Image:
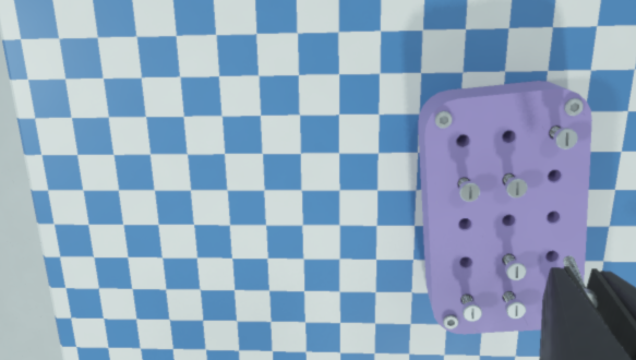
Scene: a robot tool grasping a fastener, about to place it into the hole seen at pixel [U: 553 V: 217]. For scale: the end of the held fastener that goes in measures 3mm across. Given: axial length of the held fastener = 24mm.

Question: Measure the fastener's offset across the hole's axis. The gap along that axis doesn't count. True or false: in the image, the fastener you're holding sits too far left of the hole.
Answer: True
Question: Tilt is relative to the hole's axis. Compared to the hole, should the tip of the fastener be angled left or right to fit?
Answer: Left.
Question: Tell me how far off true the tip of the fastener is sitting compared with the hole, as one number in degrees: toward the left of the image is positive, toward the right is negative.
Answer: -10.6°
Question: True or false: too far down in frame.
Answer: True
